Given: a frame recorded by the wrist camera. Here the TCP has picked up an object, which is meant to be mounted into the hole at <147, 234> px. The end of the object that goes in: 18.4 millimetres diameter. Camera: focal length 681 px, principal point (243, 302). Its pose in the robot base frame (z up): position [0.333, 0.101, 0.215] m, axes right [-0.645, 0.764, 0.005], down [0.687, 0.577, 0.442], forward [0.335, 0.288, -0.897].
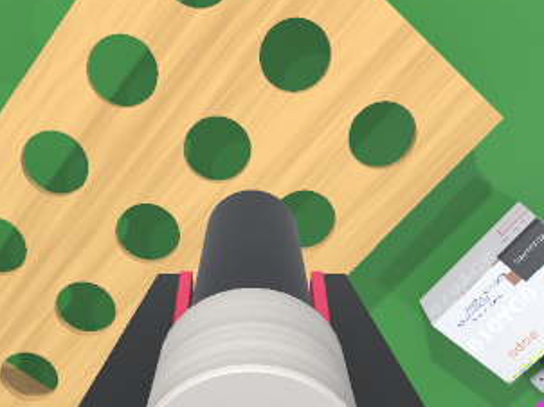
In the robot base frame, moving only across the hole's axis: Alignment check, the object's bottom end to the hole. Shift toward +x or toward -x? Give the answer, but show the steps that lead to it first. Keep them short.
Move to the right ≈ -24.6 mm, along [-0.47, 0.88, 0.00]
Move away from the viewer ≈ 29.5 mm, along [0.88, 0.47, 0.00]
x: -24.6 × -0.47 + 29.5 × 0.88 = 37.5 mm
Answer: +x
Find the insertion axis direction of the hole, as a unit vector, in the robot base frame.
[0.00, 0.00, -1.00]
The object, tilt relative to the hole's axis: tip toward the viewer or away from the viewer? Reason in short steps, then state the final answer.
If it were straight, the object would be seen about 20° from end-on
It's seen about 18° from end-on
Its back end leans 20 - 18 = 2° toward the viewer, so its tip points away from the viewer
Answer: Away
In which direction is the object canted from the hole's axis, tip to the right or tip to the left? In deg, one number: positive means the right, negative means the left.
1
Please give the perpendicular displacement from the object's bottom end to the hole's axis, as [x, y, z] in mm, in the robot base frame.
[37.7, -7.8, 0.0]
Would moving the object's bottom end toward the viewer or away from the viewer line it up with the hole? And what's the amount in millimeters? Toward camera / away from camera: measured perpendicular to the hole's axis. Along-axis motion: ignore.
Away, 29.5 mm
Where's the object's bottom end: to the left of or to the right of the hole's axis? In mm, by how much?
Right, 24.6 mm
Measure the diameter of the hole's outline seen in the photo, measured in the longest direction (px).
65 px
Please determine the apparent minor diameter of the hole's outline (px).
59 px
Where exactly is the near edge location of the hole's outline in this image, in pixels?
(152, 204)
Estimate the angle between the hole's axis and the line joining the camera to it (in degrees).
22°
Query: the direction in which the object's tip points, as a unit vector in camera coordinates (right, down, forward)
[0.01, -0.41, 0.91]
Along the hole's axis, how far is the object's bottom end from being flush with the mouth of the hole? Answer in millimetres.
62.2 mm
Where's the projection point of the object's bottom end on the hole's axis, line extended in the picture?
(113, 334)
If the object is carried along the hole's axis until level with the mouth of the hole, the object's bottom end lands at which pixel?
(248, 155)
